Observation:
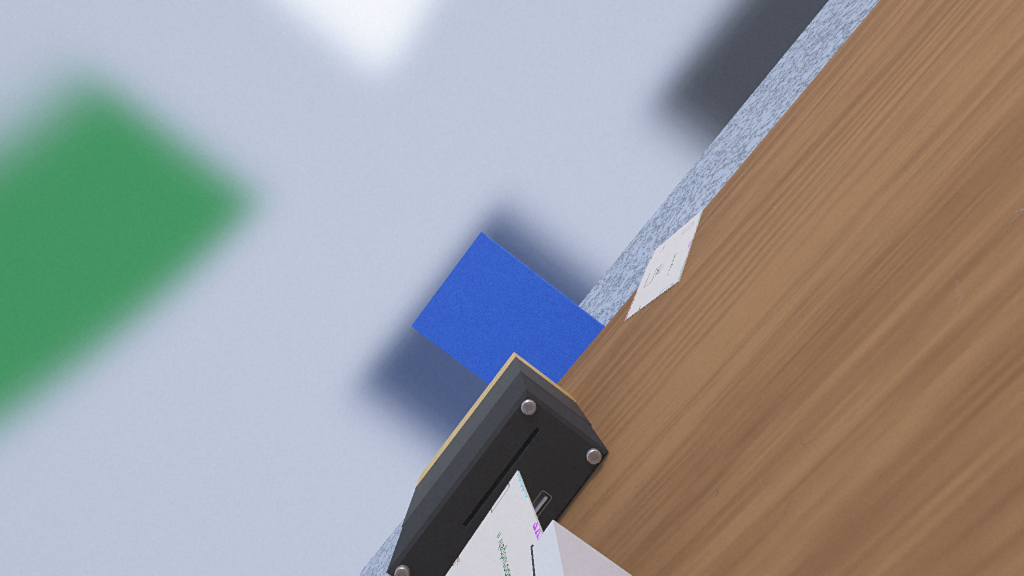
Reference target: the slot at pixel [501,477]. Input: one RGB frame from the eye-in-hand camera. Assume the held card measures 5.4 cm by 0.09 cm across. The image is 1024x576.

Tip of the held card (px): (476, 532)
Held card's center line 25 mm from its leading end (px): (481, 572)
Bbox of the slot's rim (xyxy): [463, 428, 539, 526]
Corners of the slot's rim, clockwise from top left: (536, 428), (539, 430), (466, 526), (463, 524)
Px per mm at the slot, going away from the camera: 2.2
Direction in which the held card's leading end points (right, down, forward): [-0.14, 0.00, 0.99]
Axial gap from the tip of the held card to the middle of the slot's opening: 37 mm
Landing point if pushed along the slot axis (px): (479, 488)
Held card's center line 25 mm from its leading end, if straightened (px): (474, 574)

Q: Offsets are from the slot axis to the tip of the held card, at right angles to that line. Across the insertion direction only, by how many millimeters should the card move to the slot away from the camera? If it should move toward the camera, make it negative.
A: -5 mm

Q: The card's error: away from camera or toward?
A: Away from the camera.

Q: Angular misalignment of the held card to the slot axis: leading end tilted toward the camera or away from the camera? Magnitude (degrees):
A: Away, 1°

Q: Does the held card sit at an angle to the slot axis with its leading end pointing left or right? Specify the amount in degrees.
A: Left, 5°

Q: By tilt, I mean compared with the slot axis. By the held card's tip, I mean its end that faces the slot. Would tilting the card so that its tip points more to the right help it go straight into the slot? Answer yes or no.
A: yes

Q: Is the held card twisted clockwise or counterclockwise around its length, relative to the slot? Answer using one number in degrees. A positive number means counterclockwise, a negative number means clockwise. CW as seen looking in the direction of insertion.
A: 2

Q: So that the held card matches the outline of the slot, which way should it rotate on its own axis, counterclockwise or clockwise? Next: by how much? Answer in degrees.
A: Clockwise, 2°
